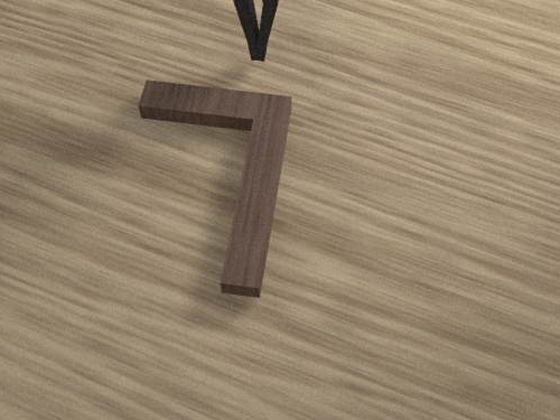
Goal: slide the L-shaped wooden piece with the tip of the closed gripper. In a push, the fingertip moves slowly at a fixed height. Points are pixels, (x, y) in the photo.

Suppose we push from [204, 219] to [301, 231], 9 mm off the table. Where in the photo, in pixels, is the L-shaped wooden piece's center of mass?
[237, 156]

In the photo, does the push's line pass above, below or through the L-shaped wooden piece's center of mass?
Below it

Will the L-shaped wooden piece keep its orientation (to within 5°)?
No.
